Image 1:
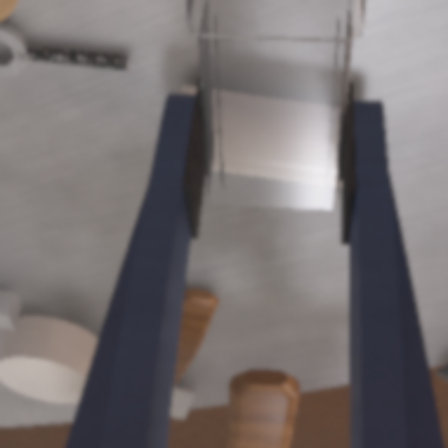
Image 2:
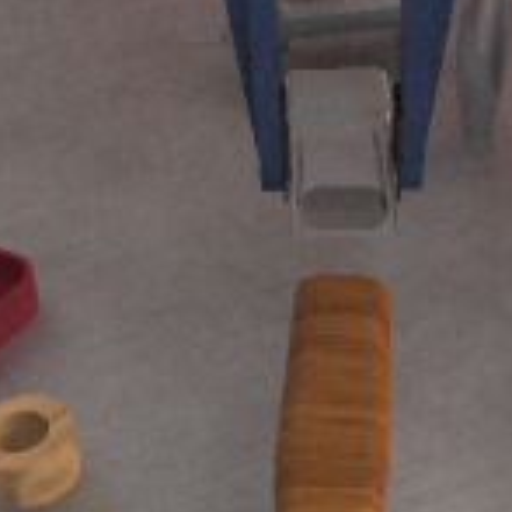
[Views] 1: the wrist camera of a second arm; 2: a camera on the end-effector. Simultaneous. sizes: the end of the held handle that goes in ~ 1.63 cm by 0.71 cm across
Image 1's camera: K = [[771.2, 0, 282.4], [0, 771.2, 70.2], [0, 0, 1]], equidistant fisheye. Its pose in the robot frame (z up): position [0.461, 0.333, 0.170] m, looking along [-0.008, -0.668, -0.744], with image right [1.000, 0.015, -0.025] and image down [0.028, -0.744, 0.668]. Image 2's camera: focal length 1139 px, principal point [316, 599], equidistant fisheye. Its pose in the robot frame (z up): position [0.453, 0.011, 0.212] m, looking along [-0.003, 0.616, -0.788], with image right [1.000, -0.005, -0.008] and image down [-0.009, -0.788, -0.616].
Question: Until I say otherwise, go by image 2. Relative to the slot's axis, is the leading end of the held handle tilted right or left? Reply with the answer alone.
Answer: Right

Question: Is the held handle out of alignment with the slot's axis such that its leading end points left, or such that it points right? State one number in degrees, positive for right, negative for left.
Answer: 3

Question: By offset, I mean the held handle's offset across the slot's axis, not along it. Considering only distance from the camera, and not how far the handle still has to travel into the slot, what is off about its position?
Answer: It is too close to the camera

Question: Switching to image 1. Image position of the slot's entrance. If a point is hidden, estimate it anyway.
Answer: [274, 179]

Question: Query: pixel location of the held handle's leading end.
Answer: [265, 377]

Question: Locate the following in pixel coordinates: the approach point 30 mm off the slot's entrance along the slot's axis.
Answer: [272, 279]

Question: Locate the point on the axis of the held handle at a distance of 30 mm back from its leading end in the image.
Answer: [259, 435]

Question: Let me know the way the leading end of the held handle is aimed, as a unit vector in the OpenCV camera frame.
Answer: [0.07, -0.80, -0.59]

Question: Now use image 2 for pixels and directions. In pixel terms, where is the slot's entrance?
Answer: [342, 208]

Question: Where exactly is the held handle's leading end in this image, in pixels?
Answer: [343, 283]

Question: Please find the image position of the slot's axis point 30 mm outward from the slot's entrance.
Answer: [346, 276]

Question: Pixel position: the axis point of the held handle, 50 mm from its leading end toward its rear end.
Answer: [331, 466]

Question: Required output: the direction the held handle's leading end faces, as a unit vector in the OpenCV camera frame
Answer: [0.05, -0.72, 0.69]

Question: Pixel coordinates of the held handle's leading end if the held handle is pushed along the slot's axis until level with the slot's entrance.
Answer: [337, 162]

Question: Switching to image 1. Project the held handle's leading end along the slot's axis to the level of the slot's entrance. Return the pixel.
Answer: [266, 223]

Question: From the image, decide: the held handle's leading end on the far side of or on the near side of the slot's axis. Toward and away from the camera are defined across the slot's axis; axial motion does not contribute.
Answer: Near side

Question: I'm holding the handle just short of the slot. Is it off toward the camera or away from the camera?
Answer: It's off toward the camera.

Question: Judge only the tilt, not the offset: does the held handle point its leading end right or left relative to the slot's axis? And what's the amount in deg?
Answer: Right, 3°

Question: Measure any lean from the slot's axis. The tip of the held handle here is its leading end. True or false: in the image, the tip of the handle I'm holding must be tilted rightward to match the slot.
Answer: False
